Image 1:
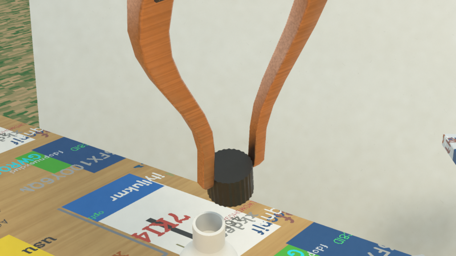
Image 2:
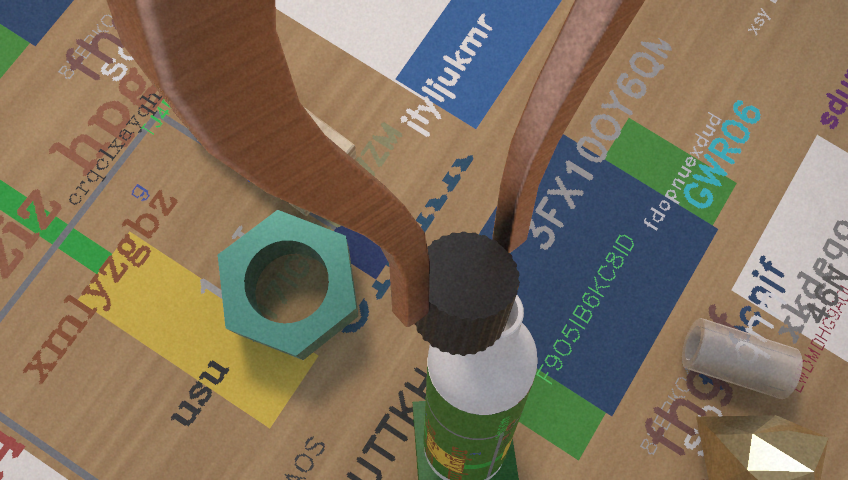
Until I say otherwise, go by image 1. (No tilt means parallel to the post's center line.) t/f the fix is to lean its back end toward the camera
false

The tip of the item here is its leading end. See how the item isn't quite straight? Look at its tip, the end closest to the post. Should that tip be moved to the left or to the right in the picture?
Left

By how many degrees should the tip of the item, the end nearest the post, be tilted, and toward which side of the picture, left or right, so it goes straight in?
4° to the left

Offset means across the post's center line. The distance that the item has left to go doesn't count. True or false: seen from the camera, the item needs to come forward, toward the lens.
True

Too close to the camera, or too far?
Too far.

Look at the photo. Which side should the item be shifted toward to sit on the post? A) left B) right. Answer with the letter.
A

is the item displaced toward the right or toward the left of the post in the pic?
toward the right

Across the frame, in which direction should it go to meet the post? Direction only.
left
